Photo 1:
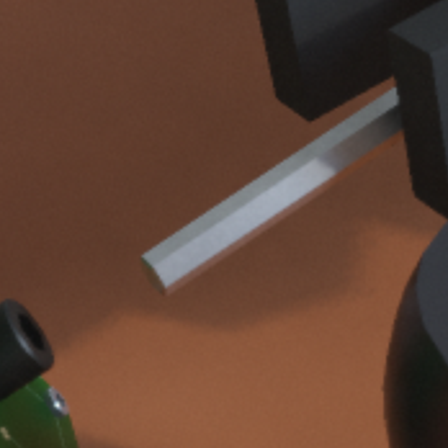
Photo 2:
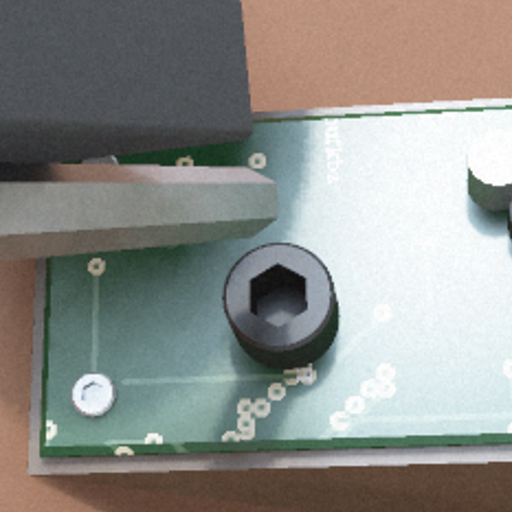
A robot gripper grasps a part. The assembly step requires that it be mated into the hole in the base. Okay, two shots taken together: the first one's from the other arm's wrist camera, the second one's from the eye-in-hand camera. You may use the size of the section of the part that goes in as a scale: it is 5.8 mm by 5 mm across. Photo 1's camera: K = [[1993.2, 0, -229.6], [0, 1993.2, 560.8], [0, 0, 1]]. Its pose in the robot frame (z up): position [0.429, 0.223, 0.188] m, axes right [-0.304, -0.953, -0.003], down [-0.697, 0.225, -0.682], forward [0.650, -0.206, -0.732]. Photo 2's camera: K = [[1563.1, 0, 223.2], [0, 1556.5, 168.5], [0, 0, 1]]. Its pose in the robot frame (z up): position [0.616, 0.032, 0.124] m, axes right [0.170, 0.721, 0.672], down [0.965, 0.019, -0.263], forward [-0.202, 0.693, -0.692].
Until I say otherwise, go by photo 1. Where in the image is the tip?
(151, 277)

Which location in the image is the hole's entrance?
(31, 332)

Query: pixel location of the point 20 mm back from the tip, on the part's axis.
(291, 184)

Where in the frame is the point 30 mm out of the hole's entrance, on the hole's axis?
(239, 194)

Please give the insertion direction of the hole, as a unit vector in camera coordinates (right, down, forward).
[-0.76, 0.49, 0.43]

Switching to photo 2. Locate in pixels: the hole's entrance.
(278, 294)

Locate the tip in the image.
(250, 202)

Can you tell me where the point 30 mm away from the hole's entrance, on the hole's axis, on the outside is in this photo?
(238, 183)

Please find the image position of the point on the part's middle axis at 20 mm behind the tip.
(149, 206)

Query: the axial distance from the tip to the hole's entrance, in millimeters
17

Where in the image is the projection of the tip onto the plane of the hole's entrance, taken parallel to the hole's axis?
(271, 261)

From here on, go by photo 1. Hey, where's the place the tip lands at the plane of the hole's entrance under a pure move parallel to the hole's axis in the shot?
(38, 351)

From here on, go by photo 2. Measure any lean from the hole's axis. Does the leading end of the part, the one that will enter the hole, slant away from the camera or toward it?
away

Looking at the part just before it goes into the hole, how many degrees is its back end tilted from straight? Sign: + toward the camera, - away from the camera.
+14°

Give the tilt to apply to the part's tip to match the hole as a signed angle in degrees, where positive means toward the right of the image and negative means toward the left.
-20°

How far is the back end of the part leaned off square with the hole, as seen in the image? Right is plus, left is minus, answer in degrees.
-20°

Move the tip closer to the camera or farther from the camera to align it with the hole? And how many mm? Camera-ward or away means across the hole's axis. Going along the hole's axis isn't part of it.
3 mm closer

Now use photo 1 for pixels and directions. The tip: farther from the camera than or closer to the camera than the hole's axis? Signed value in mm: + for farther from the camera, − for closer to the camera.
-2

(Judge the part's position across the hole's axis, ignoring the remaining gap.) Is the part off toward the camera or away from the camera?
toward the camera
